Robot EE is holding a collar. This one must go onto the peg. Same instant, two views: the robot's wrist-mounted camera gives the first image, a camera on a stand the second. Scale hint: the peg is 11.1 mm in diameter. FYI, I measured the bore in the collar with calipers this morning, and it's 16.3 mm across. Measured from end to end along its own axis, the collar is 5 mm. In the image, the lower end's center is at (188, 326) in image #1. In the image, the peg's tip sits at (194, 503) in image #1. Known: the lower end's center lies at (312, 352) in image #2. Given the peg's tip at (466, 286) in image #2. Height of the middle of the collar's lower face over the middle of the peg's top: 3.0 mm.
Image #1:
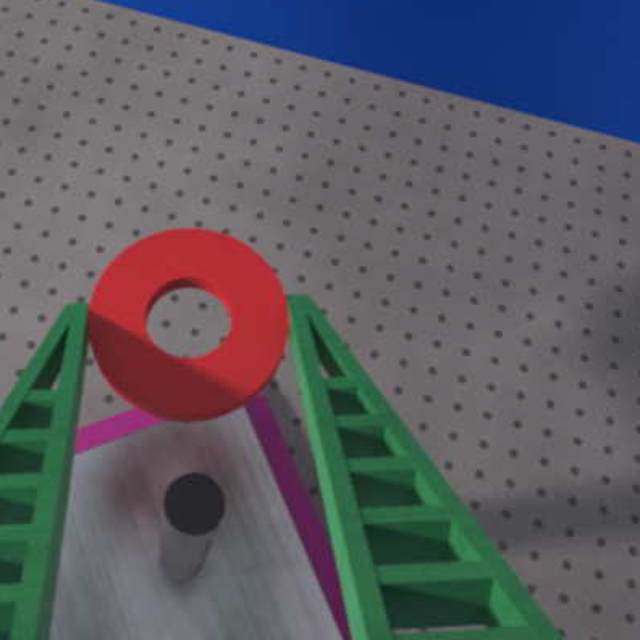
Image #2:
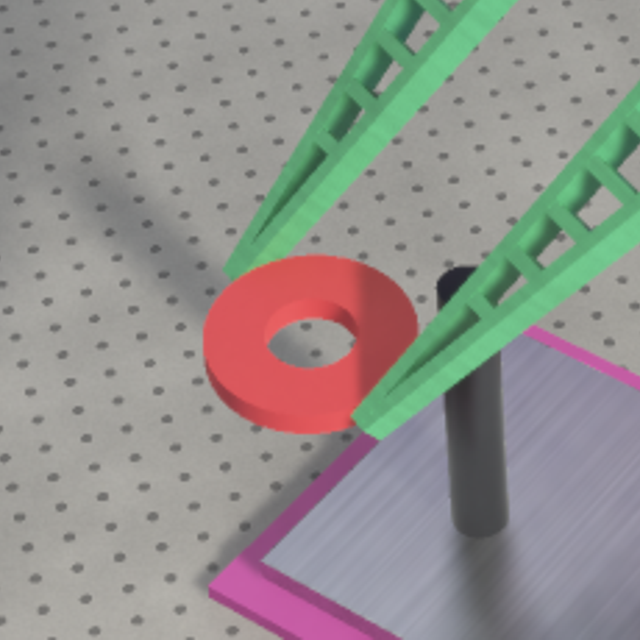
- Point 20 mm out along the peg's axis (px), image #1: (201, 478)
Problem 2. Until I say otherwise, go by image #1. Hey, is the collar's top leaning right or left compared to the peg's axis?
Left
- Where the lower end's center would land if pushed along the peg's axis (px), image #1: (188, 332)
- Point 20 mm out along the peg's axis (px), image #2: (461, 204)
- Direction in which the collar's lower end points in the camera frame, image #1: [-0.01, 0.46, 0.89]
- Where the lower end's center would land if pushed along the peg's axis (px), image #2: (313, 365)
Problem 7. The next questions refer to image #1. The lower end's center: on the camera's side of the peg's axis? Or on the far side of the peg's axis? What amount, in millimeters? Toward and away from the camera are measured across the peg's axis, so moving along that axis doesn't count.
32.1 mm to the far side
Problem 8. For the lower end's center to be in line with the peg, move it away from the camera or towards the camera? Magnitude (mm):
32.1 mm towards
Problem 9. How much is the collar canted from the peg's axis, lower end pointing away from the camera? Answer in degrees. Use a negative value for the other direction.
1
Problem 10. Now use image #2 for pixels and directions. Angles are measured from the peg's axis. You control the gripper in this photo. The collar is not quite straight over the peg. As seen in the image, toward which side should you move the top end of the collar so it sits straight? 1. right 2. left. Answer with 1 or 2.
2
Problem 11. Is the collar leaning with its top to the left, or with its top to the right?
Top to the right
